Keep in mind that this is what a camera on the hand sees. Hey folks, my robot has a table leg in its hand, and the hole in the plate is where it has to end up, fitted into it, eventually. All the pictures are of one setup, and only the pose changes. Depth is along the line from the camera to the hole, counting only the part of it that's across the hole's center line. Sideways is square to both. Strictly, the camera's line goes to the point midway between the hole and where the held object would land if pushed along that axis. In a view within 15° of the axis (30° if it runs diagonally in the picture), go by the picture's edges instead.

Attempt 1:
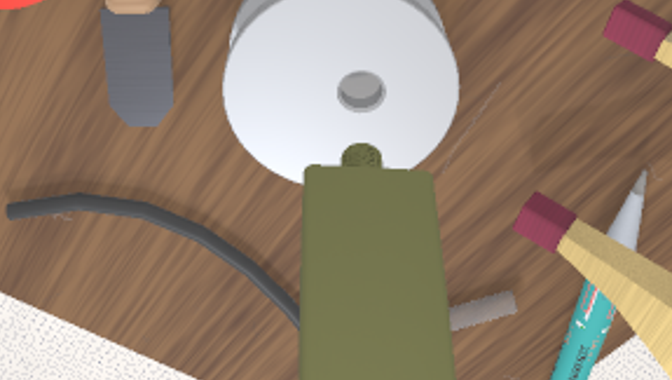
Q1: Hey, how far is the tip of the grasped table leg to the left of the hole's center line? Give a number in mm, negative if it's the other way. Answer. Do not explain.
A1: +1.9
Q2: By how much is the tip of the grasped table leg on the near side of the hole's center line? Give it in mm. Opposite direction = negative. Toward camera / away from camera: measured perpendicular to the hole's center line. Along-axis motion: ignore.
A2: +0.4
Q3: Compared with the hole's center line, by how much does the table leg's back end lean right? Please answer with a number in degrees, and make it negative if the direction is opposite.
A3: -2
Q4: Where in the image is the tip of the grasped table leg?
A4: (361, 158)
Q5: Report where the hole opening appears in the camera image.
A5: (361, 92)
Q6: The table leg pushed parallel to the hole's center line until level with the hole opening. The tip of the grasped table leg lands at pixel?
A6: (354, 91)
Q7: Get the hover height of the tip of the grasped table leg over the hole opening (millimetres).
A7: 34.1 mm

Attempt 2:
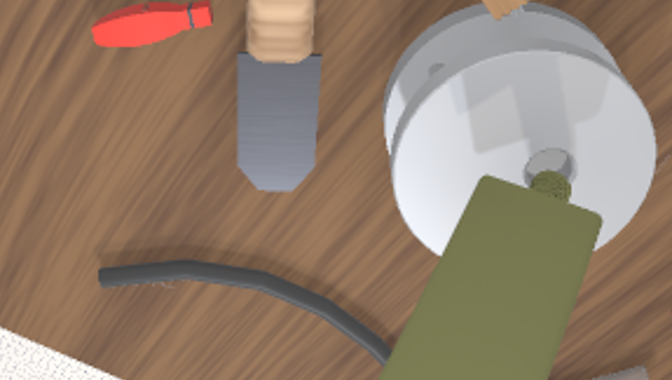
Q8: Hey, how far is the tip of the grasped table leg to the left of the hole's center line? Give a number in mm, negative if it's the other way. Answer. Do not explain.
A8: +1.1
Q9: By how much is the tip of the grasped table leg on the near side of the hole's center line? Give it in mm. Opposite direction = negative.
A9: -1.9
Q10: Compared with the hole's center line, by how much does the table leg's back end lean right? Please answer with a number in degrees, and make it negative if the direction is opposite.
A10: -23
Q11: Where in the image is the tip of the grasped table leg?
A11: (551, 187)
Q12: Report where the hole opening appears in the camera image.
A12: (550, 172)
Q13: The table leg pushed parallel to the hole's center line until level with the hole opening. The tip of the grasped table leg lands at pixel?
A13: (548, 179)
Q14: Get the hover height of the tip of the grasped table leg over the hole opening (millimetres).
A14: 3.2 mm

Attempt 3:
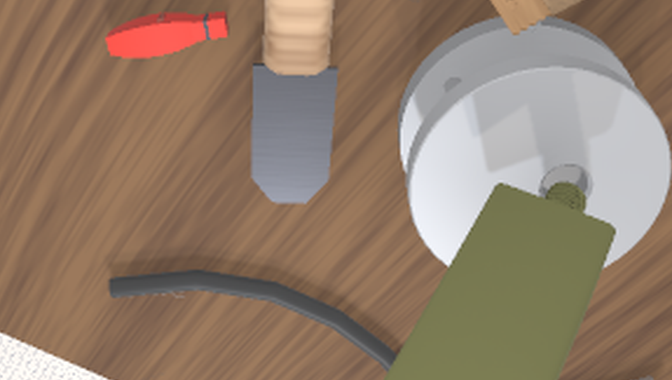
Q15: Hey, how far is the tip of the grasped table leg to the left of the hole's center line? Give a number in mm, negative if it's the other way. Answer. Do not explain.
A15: +0.8
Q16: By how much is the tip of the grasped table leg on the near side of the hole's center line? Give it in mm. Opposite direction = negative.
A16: -1.4
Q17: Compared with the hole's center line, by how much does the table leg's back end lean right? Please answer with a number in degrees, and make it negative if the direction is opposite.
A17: -24
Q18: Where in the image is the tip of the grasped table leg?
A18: (567, 198)
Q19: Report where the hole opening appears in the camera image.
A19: (566, 187)
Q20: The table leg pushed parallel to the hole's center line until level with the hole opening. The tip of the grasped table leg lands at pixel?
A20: (564, 193)
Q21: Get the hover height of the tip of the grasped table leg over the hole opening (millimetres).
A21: 2.3 mm
